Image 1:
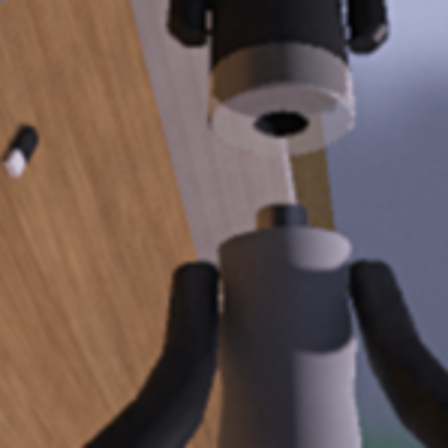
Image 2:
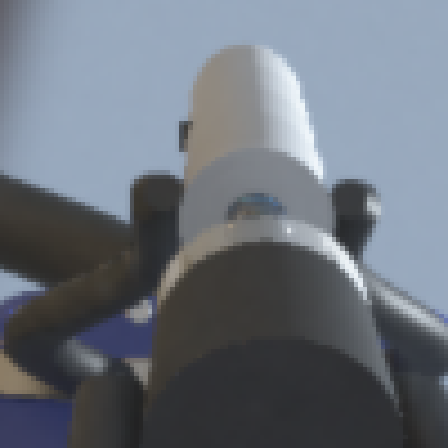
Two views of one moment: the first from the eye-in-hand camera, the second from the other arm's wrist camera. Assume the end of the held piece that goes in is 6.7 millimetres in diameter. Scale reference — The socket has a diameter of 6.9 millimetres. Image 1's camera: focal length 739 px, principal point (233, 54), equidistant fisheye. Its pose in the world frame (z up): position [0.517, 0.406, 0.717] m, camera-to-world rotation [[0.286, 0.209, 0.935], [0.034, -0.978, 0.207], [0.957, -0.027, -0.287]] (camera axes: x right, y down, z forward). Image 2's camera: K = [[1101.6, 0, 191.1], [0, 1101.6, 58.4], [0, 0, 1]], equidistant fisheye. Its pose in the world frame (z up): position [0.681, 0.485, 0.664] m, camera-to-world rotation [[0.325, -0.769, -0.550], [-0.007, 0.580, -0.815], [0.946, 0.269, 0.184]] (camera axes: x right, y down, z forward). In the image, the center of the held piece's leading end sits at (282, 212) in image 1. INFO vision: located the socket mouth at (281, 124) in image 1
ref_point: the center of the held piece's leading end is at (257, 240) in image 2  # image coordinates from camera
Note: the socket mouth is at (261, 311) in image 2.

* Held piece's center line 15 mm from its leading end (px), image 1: (285, 326)
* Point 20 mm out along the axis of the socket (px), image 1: (286, 270)
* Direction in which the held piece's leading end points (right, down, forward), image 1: [0.00, -0.82, 0.57]
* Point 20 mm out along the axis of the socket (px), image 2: (254, 231)
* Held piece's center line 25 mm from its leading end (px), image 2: (251, 163)
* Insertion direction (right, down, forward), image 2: [-0.02, 0.22, -0.97]
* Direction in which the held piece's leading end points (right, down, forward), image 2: [-0.02, 0.22, -0.97]
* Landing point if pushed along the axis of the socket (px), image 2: (261, 287)
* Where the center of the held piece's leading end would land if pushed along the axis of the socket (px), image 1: (279, 133)
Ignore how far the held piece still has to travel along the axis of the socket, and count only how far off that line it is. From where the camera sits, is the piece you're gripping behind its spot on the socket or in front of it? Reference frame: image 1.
Behind
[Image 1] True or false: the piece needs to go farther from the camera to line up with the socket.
False
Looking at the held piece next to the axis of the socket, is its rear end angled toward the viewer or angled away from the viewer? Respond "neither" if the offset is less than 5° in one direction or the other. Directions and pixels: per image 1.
neither
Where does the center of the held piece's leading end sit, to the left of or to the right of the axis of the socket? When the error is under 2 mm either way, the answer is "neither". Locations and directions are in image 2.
neither
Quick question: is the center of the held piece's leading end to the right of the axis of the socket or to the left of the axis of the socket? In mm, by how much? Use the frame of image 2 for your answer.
0.2 mm right
